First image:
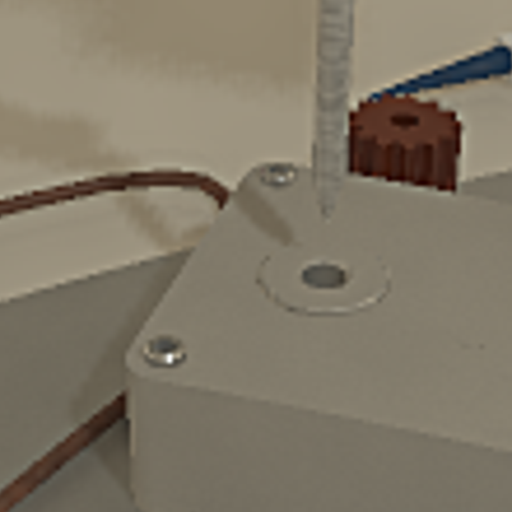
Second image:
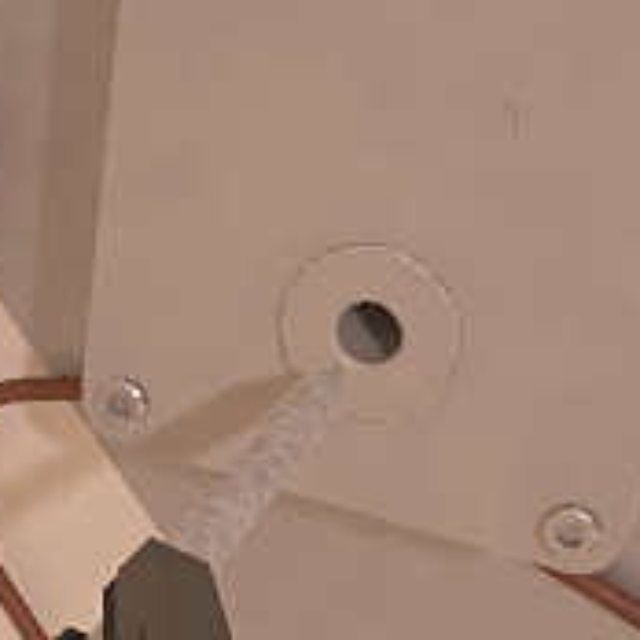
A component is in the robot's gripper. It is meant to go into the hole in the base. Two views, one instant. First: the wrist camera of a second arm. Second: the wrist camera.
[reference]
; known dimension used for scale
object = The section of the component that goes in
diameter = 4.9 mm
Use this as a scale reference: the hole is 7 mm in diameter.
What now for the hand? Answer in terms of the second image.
It's lined up and straight, so slide it straight in.
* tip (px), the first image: [326, 220]
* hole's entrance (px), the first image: [324, 273]
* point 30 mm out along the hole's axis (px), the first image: [332, 97]
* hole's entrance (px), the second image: [366, 336]
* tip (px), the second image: [339, 370]
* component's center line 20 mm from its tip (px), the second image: [274, 452]
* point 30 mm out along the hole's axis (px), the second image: [272, 455]
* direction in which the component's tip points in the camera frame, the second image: [0.42, -0.50, 0.76]
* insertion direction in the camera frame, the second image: [0.42, -0.50, 0.76]
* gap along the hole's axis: 9.3 mm
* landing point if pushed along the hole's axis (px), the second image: [366, 336]
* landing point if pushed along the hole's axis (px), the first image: [324, 273]
